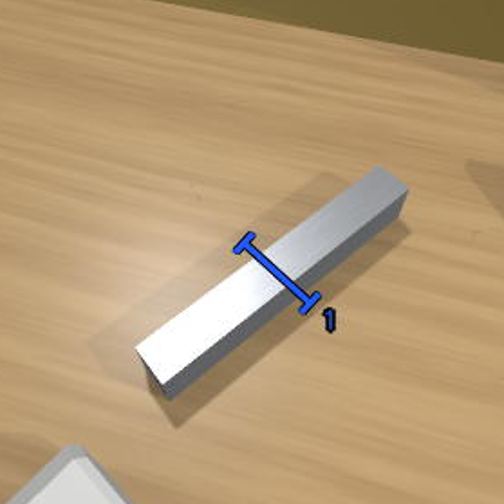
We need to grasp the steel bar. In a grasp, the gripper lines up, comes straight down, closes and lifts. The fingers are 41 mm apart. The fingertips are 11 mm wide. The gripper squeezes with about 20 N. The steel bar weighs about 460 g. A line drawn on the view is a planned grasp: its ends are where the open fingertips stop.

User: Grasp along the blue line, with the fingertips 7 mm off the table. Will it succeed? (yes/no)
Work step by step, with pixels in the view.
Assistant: Open fingertips: (244, 242) and (310, 303)
Way in: clear.
The fingers overlap it by 16 mm from their tips.
Width at the pads: 18 mm
Once gripped, the pads press on it head-on.
Weight: about 460 g
Center of mass: (282, 274), 0 mm horizontally from the middle of where it's gripped
The pads can hold that.
Answer: yes
